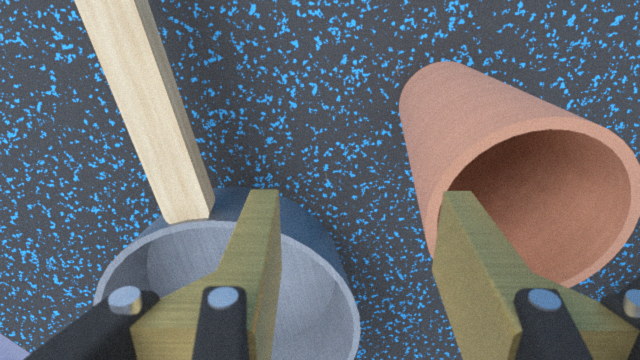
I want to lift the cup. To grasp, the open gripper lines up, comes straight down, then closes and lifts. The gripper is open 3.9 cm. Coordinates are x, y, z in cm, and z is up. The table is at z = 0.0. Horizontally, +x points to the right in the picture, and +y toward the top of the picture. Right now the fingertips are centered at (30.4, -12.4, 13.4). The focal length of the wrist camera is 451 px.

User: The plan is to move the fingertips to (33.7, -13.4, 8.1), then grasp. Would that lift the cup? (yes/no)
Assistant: yes
